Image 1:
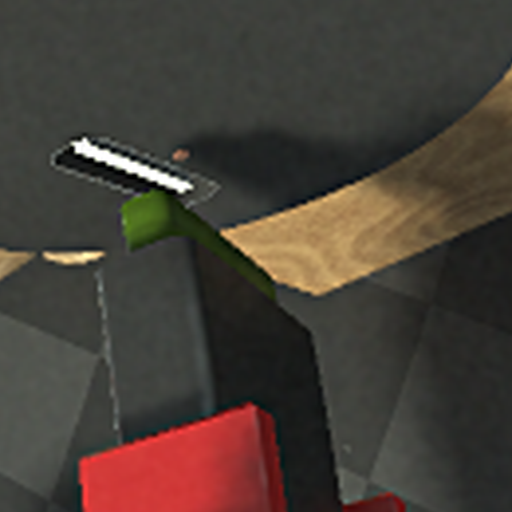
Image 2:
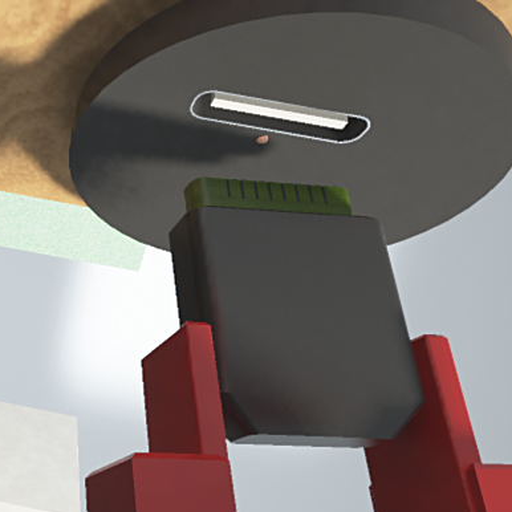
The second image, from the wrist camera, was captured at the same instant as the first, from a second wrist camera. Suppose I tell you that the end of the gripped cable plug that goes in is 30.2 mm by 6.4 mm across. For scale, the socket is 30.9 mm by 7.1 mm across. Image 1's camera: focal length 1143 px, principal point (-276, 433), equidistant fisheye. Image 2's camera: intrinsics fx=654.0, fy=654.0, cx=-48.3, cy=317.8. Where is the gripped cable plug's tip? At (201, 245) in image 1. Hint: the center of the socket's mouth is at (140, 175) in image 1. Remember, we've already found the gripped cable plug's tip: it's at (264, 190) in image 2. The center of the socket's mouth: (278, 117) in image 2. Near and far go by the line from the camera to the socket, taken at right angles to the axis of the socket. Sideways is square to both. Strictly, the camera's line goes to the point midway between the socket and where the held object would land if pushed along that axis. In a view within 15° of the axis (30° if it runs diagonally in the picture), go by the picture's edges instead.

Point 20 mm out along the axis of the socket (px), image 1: (183, 324)
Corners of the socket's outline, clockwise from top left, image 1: (44, 160), (89, 134), (223, 188), (181, 209)
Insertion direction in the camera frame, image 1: [-0.14, -0.96, 0.26]
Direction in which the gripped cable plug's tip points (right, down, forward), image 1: [0.01, -0.93, 0.36]
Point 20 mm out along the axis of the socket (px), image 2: (275, 210)
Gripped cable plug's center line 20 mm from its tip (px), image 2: (283, 289)
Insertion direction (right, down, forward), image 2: [0.20, -0.91, 0.35]
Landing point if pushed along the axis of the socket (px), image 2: (266, 137)
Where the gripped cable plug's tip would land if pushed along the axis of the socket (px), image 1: (173, 154)
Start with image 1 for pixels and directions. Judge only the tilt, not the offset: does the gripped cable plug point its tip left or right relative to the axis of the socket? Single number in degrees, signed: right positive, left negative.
5
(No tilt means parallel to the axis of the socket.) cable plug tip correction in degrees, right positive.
-5
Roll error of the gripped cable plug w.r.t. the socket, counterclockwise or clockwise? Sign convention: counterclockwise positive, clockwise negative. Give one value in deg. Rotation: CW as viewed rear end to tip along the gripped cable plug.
-5
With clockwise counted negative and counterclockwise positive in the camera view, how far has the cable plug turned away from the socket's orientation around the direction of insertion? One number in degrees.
-5°
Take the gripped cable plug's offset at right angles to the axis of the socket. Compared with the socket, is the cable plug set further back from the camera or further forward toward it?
Further forward
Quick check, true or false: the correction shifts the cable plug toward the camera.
False
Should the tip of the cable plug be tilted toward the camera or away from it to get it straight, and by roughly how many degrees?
Toward the camera, 9°
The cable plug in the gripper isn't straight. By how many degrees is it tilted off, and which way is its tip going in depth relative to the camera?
9°, tip away from the camera
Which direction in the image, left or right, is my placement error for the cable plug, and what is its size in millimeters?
Right, 4.8 mm
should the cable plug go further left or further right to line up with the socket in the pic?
further left
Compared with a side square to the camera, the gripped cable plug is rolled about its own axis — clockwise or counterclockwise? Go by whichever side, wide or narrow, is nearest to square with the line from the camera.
Counterclockwise
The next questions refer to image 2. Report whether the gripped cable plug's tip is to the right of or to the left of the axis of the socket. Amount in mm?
1.8 mm left
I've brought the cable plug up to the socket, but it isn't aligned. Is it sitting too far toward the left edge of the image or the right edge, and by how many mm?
The left edge, 1.8 mm
